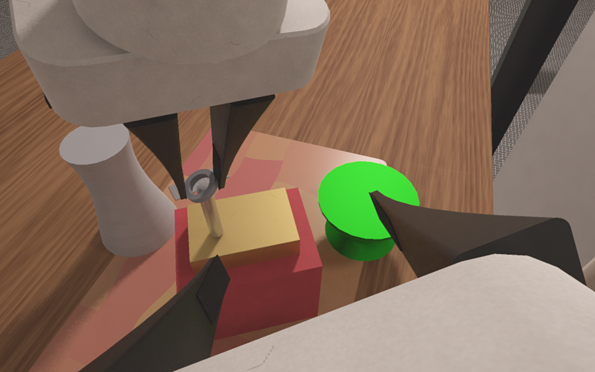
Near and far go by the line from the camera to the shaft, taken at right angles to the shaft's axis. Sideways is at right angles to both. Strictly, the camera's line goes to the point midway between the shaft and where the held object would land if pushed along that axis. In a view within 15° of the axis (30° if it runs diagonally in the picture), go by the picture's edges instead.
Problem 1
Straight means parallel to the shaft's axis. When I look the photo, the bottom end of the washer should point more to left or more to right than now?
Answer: left

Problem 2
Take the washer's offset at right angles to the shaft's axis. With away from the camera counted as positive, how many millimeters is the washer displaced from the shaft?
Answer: -5.3 mm

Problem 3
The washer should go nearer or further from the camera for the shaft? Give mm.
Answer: Further, 5.3 mm.

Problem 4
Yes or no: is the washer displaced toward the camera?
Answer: Yes
